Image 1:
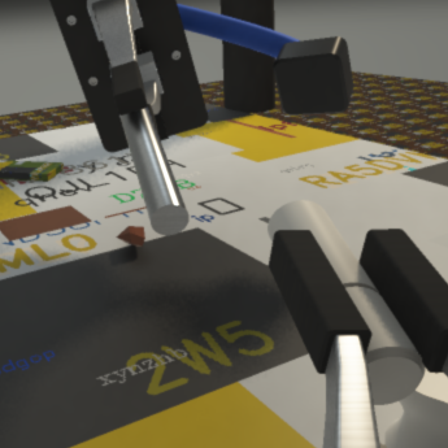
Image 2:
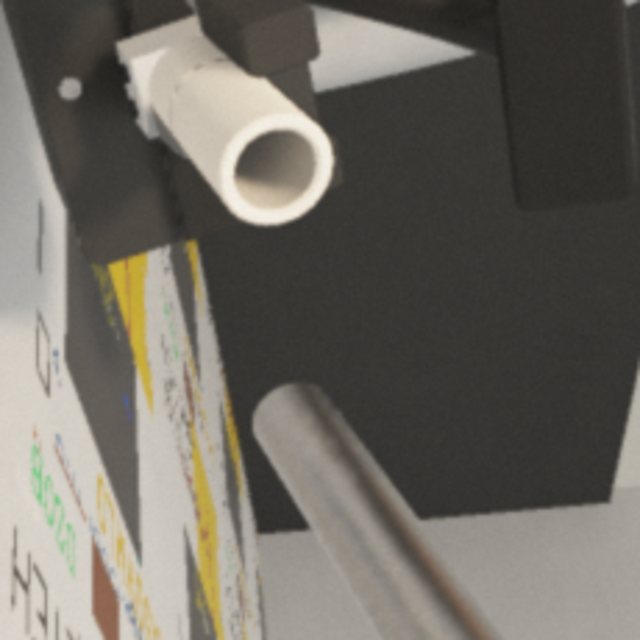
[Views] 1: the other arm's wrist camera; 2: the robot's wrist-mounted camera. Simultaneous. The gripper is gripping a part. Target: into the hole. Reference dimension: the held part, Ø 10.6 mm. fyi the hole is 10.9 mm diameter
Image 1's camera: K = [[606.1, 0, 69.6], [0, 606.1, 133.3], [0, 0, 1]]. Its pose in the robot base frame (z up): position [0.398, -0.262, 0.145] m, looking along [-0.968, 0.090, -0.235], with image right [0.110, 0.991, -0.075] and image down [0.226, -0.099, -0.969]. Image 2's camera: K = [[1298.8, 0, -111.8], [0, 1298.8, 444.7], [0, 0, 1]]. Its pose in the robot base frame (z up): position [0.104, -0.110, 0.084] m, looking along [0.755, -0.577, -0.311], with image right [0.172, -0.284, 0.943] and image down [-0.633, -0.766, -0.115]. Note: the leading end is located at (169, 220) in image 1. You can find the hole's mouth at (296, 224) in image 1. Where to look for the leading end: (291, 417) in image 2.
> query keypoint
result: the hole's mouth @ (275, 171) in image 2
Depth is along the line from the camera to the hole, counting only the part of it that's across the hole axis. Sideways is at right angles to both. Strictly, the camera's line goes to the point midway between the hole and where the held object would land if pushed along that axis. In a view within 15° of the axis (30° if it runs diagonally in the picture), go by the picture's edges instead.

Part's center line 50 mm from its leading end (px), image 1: (140, 130)
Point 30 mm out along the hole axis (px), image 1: (262, 163)
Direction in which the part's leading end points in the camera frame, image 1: [0.06, 0.49, -0.87]
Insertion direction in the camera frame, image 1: [0.00, 0.46, -0.89]
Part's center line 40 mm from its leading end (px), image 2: (417, 605)
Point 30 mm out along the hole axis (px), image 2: (352, 254)
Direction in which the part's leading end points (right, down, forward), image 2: [-0.08, -0.52, 0.85]
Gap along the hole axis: 11 mm
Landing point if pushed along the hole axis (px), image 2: (268, 379)
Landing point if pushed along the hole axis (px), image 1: (176, 246)

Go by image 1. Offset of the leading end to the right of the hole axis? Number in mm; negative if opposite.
-30

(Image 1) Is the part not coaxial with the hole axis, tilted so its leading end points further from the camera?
Yes

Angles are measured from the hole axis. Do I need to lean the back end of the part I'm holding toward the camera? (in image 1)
No.

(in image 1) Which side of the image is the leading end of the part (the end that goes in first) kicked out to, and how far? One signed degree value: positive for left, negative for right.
-2°

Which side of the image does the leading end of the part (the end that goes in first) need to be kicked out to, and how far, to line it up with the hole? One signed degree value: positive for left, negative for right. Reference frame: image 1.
2°
